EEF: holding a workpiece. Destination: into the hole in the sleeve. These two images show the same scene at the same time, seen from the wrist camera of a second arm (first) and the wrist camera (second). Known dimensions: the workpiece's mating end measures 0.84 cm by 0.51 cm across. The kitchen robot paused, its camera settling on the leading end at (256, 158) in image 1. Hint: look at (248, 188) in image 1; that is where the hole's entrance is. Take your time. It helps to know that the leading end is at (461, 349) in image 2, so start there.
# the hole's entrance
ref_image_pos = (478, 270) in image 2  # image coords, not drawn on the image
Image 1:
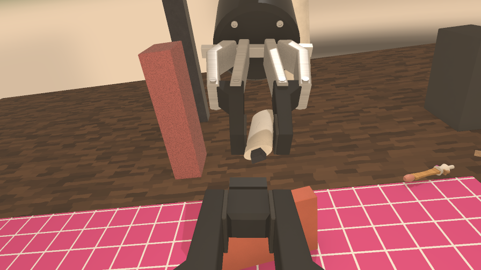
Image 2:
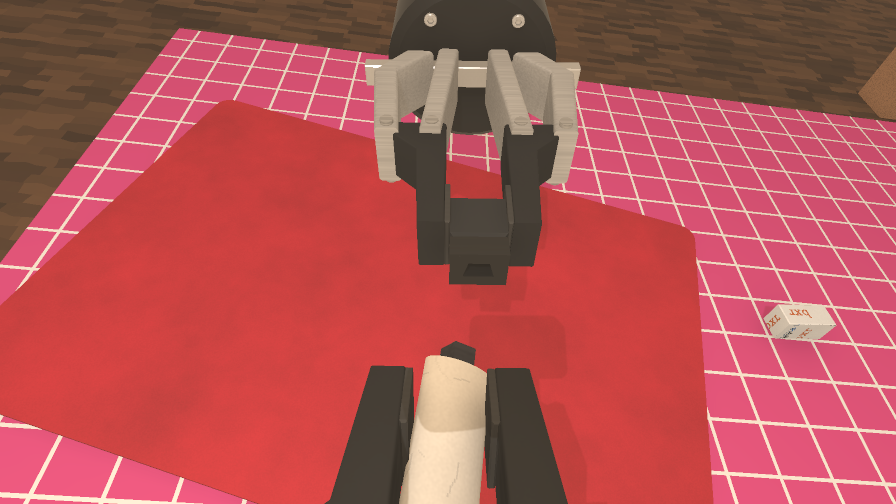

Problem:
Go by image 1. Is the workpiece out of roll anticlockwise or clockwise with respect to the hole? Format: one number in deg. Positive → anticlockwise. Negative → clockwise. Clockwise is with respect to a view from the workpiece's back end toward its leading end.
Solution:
-26
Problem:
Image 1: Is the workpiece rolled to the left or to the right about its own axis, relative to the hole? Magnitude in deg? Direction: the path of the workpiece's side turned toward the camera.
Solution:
left, 26 degrees
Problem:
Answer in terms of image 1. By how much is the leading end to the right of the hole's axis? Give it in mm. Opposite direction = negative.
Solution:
+5.0
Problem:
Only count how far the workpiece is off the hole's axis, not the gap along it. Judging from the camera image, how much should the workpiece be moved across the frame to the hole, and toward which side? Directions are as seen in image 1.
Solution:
5.0 mm toward the left
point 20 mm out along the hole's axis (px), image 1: (247, 163)
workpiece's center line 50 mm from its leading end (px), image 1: (263, 118)
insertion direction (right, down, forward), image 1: [-0.02, 0.48, -0.88]
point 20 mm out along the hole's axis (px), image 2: (480, 331)
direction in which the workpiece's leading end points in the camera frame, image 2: [0.13, -0.73, 0.67]
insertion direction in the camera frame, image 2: [0.01, -0.75, 0.67]
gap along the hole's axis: 25.2 mm
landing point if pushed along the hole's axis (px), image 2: (460, 270)
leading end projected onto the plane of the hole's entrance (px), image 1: (258, 188)
